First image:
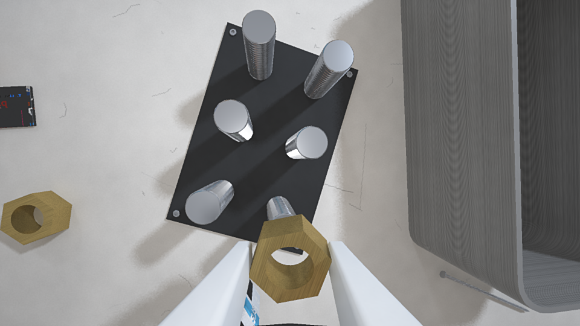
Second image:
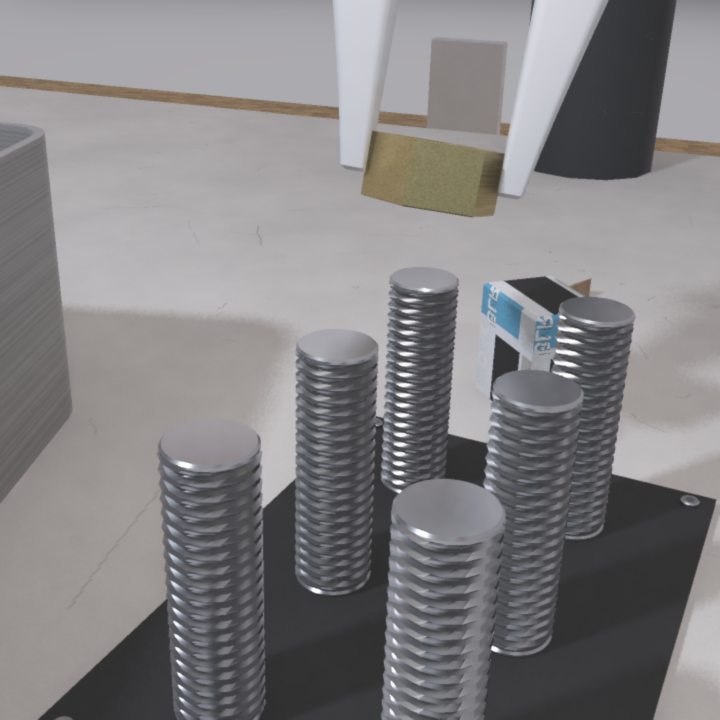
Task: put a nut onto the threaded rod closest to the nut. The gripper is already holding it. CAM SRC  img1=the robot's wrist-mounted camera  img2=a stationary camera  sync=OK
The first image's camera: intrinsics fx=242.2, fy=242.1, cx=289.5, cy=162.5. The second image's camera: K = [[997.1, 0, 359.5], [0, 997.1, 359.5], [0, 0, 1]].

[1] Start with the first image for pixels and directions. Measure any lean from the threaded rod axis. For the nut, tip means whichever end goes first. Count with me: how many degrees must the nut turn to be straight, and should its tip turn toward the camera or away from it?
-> 9 degrees, away from the camera.
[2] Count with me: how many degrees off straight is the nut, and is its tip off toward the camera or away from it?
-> 9 degrees, toward the camera.
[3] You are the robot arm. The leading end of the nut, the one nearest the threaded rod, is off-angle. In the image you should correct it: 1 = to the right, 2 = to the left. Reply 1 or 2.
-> 2
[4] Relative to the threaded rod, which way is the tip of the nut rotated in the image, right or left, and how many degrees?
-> Right, 9 degrees
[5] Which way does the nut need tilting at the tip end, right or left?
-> Left
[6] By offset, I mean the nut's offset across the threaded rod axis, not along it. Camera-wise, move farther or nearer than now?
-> Nearer
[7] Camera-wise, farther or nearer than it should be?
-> Farther
